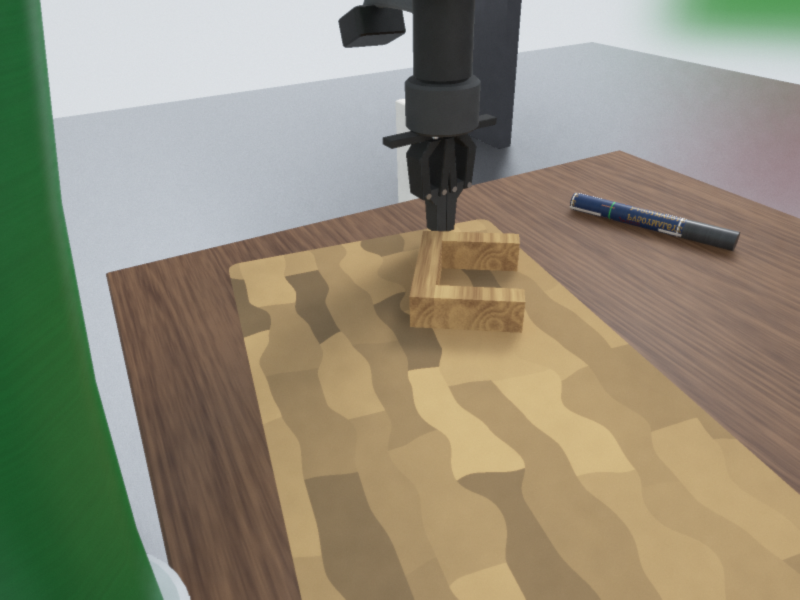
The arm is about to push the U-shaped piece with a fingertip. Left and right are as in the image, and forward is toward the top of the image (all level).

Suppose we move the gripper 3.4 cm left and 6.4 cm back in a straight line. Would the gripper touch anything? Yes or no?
Yes
